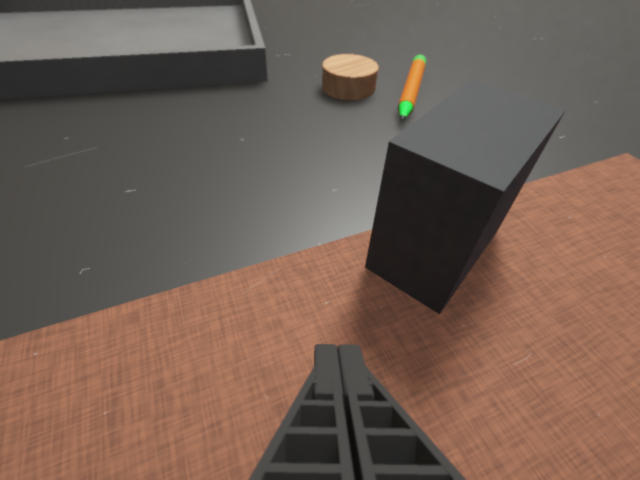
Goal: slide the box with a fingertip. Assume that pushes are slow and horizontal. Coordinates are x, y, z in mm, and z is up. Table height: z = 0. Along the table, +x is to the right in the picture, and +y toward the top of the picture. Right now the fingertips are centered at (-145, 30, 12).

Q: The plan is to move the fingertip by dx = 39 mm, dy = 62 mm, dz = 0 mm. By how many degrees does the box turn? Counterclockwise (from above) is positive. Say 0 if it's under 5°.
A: -7
